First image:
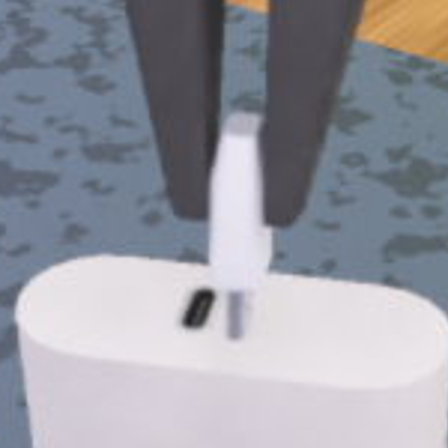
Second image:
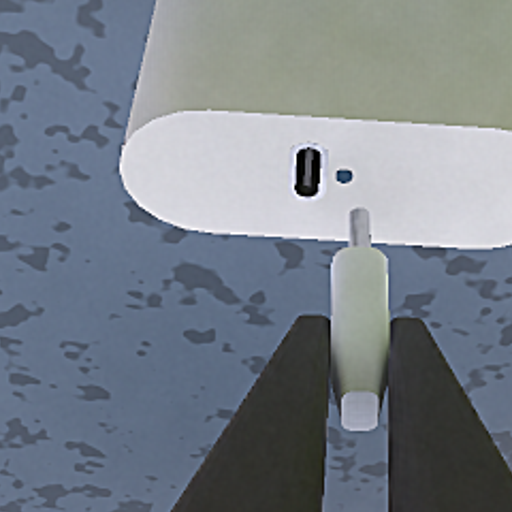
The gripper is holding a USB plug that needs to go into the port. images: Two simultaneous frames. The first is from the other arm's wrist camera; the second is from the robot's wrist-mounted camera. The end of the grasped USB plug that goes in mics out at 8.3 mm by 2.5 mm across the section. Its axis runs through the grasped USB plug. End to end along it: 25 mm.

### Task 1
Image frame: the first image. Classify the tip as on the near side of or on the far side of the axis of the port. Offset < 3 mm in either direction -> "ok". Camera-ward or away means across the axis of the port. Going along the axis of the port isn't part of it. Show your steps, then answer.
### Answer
The first image: tip at (239, 324), port at (199, 308)
The second image: tip at (359, 231), port at (307, 172)
Let g be the gap along the axis, d the offset away from the first image's camera, and s the offset to the right in the first image
s ≈ 4.7 mm
In the first image it looks -2.0 mm out along the axis: 0.83 g + 0.56 d - 0.01 s = -2.0
In the second image it looks 6.4 mm out along the axis: 0.75 g - 0.64 d - 0.16 s = 6.4
Solving: g = 2.9 mm, d = -7.8 mm
So: Near side

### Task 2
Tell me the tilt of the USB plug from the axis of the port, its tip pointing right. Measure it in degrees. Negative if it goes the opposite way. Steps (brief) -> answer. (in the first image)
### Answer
Tip at (239, 324)
20 mm back along its center line: (241, 164)
If it were straight, that would be at (235, 171)
The difference has a component of 7.2 px right
At about 9.12 px/mm, that's 7.2 / 9.12 = 0.8 mm
Its back end leans asin(0.8 / 20) = 2° that way, so its tip points left
So: -2

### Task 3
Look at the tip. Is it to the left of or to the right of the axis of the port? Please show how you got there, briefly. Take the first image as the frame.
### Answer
Tip at (239, 324), port at (199, 308)
Gap along the axis ≈ 2.9 mm
Pushed straight in, it lands at (240, 345)
Its miss has a component of 39.8 px right
Scale that way ≈ 8.39 px/mm
Offset = 39.8 / 8.39 = 4.7 mm
So: Right

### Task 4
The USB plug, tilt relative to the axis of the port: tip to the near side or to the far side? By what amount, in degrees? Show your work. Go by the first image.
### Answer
If it were straight, the USB plug would be seen about 56° from end-on
It's seen about 60° from end-on
Its back end leans 60 - 56 = 4° to the far side, so its tip points to the near side
So: Near side, 4°
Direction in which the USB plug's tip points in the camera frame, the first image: [-0.06, 0.77, 0.64]
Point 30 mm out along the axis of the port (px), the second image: (291, 408)
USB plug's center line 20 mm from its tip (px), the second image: (359, 373)
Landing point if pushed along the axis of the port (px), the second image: (359, 211)

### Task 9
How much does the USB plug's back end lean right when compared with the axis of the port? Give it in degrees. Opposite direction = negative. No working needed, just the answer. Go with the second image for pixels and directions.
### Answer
+1

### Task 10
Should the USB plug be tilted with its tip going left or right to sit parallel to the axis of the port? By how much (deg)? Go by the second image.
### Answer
Right, 1°

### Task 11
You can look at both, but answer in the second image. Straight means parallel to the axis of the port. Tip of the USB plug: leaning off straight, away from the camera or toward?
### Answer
Away

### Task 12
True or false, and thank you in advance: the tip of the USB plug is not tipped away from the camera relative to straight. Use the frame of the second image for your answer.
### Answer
False

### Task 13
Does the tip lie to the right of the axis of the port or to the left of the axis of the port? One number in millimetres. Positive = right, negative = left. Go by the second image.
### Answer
+6.3

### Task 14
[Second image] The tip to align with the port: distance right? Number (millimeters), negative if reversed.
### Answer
-6.3
